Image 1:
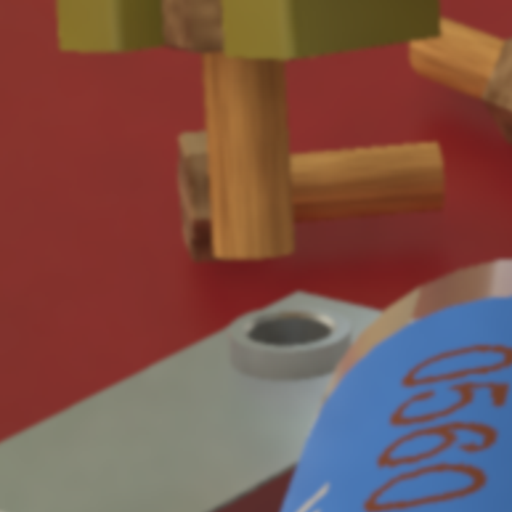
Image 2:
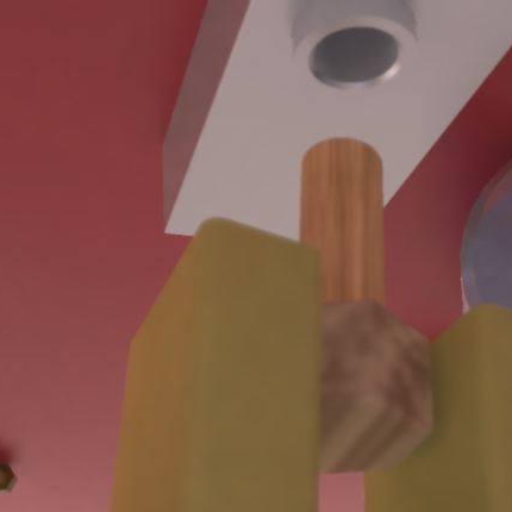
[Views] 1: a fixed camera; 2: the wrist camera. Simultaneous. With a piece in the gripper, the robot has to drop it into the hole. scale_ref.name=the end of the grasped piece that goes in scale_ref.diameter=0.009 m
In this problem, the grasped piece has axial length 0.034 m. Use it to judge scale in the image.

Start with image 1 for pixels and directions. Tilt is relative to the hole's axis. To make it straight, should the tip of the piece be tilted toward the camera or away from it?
The tip should be tilted 12° away from the camera.

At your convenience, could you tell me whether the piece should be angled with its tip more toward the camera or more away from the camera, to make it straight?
Away

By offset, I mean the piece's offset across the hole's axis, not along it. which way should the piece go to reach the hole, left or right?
right

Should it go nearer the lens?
No

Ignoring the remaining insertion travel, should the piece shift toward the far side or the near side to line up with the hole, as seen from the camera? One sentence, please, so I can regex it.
It should shift toward the far side.

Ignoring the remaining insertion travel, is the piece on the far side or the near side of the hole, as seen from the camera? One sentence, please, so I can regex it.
It is on the near side.
